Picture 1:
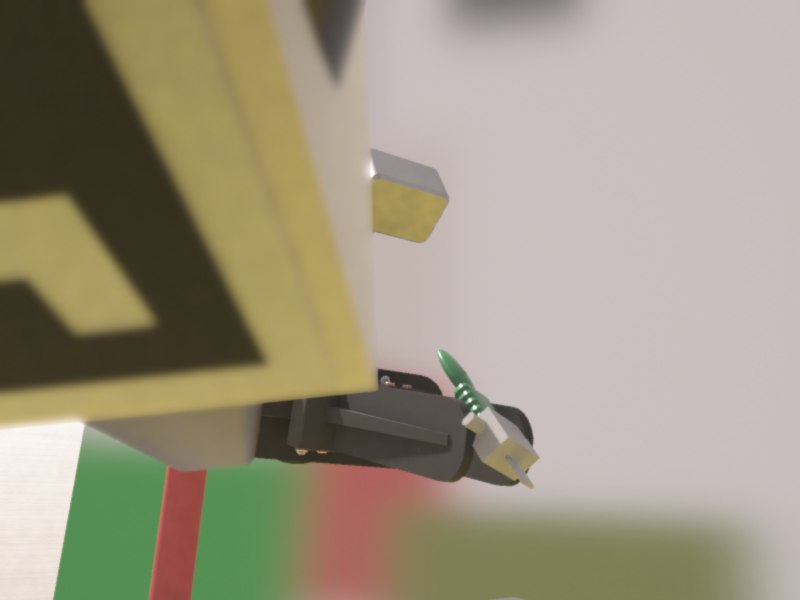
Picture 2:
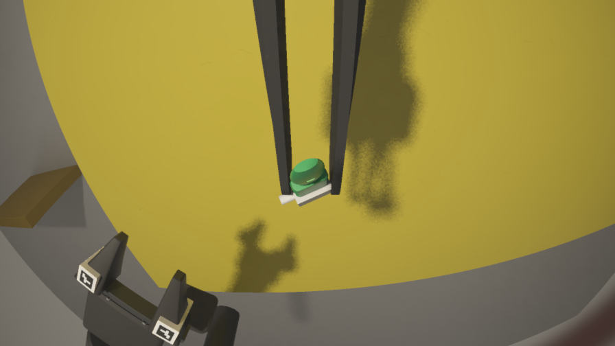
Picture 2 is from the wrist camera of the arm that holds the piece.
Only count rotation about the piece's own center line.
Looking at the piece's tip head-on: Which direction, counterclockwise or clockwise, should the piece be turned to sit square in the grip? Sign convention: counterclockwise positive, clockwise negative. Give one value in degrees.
24
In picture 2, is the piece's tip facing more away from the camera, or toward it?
Away
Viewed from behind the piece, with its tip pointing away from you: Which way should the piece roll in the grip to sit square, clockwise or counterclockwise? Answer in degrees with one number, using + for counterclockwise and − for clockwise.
-24
